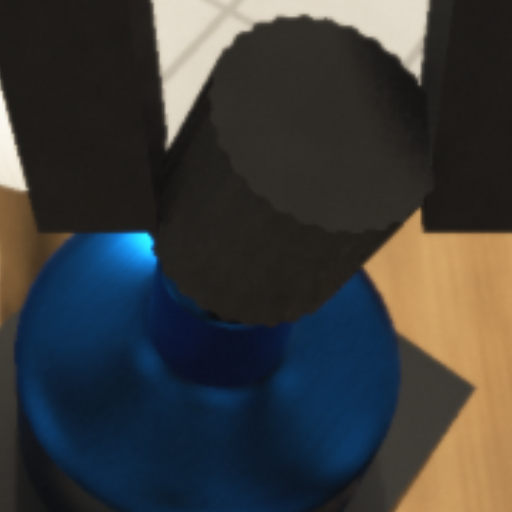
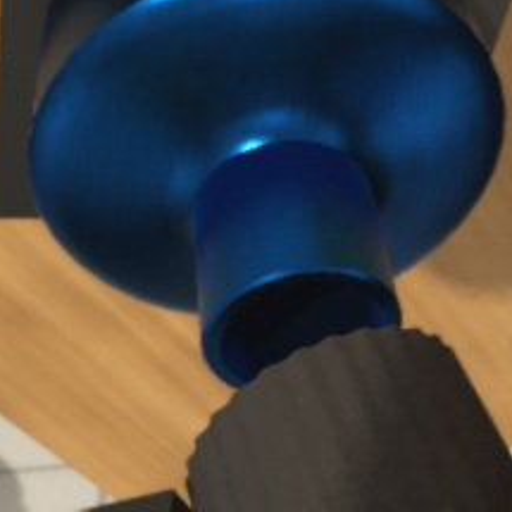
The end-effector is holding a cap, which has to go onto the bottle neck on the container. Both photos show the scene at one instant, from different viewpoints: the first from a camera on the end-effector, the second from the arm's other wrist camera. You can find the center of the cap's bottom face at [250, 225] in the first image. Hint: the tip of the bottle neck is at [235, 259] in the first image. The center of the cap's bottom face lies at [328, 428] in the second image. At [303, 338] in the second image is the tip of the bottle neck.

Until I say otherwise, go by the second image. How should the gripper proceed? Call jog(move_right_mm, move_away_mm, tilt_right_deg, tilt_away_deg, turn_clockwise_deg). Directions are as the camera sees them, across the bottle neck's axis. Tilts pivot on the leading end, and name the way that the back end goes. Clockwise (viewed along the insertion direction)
jog(-1.0, -0.6, -12, -2, 0)
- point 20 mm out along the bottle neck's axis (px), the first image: [256, 170]
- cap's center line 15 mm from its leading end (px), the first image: [292, 169]
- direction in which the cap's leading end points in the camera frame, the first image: [-0.39, 0.43, 0.81]
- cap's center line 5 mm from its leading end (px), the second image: [348, 478]
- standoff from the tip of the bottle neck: 9.5 mm
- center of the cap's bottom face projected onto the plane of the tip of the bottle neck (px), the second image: [313, 340]
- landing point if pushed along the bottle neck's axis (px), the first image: [240, 265]
